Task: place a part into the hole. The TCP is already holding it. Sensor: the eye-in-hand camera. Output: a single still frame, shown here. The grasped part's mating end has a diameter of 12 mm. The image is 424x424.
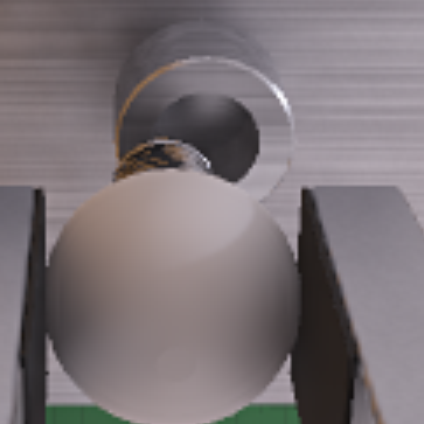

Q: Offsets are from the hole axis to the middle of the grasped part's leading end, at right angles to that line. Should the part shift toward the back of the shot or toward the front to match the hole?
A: Toward the front
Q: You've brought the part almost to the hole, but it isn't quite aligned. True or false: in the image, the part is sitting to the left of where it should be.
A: True
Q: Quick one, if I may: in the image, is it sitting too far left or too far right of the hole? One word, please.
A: left
